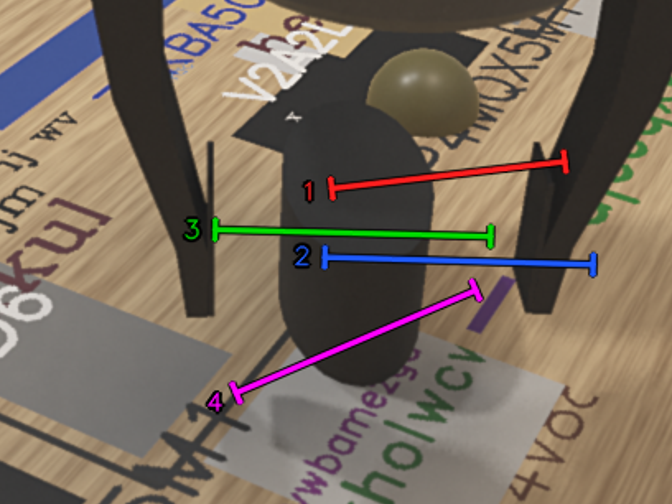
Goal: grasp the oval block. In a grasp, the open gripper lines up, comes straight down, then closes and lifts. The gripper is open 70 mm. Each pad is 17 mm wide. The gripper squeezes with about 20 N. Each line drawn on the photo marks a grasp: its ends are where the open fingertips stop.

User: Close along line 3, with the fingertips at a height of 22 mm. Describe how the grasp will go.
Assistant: It's held firmly, and lifts cleanly.
